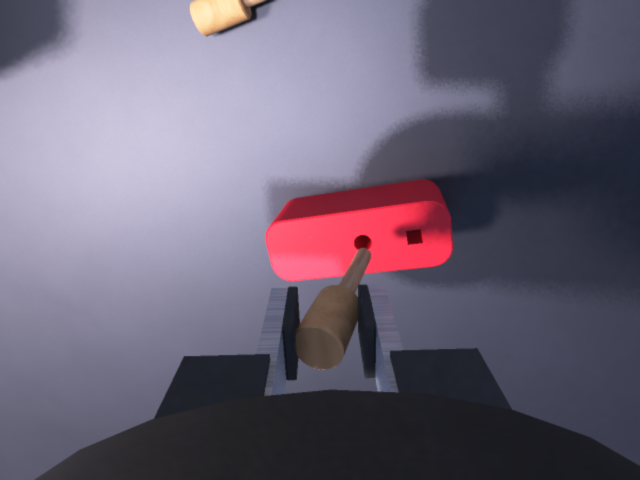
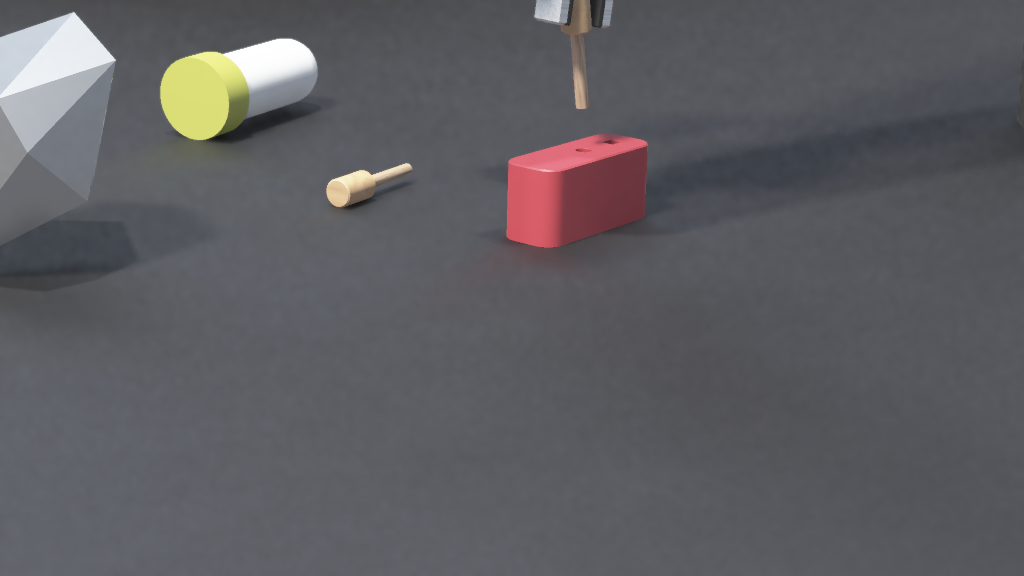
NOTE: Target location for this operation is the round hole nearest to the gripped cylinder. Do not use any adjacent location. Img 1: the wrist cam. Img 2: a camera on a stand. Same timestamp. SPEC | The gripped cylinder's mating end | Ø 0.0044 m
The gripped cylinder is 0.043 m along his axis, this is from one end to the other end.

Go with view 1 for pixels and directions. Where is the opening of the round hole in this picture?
(363,243)
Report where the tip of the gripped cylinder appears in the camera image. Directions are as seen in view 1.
(363,255)
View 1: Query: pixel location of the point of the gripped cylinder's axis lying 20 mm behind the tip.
(346,289)
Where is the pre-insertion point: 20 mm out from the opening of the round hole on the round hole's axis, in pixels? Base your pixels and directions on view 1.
(359,272)
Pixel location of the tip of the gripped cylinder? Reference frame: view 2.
(582,106)
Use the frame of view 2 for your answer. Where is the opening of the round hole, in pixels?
(583,150)
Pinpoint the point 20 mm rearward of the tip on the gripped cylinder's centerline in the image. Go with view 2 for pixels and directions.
(578,49)
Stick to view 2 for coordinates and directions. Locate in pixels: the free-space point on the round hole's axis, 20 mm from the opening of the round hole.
(585,91)
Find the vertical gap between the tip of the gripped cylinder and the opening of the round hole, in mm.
14.3
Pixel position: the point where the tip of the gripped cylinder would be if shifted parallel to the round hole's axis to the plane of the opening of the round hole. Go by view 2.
(580,148)
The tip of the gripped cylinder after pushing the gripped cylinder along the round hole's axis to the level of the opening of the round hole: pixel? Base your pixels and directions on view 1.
(366,236)
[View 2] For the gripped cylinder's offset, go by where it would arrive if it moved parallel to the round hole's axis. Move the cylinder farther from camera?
No
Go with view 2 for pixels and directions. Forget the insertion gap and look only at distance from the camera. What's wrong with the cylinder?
Too far from the camera.
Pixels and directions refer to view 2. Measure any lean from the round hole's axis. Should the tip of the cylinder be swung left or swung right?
It should be swung left.
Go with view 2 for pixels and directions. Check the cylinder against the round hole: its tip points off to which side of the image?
Right
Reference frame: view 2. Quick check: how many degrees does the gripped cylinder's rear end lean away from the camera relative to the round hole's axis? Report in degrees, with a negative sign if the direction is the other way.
-6
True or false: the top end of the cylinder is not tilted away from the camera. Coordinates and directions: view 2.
True
